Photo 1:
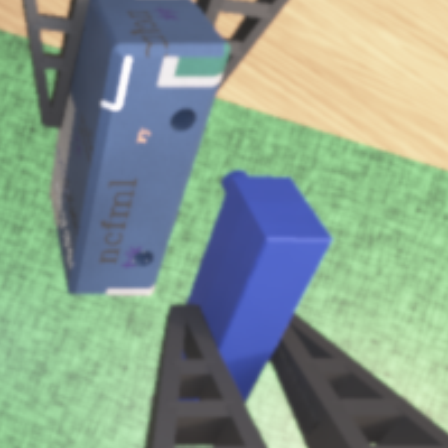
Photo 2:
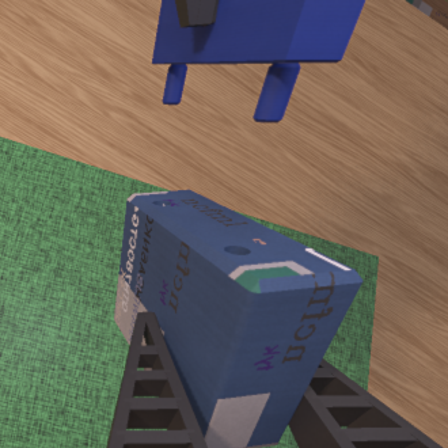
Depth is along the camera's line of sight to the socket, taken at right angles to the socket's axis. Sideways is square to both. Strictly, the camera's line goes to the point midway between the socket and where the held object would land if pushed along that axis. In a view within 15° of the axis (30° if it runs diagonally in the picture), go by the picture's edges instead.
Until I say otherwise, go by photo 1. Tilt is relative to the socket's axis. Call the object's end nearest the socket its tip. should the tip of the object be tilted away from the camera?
no
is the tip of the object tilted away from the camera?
yes
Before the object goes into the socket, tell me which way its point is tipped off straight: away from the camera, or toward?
Away
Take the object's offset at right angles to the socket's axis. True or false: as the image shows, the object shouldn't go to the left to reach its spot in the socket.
False
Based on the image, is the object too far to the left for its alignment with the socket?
No
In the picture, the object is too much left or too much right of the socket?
Too much right
